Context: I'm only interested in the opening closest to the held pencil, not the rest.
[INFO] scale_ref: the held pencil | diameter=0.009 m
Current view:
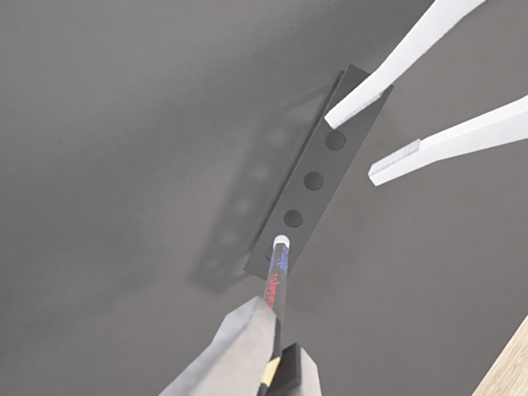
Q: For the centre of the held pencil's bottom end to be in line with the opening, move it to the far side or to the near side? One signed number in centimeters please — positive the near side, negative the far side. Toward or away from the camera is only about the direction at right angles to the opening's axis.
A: 0.0
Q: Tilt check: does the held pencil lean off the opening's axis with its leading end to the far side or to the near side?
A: Far side
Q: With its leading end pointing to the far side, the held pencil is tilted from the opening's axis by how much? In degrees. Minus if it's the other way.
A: 3
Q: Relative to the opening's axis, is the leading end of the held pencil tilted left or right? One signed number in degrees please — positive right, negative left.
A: 1
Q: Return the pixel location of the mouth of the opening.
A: (293, 218)
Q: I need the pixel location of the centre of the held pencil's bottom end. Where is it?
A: (281, 241)
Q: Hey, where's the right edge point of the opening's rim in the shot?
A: (302, 219)
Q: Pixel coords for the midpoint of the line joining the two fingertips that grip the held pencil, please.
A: (271, 341)
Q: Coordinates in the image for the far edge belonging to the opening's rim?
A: (292, 227)
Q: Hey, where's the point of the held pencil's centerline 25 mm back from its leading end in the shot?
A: (279, 257)
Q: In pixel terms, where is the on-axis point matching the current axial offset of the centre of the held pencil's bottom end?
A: (293, 241)
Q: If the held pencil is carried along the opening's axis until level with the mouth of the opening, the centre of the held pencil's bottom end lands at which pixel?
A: (283, 219)
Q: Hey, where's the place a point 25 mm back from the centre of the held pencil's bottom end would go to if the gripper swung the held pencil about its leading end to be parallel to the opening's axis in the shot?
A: (280, 259)
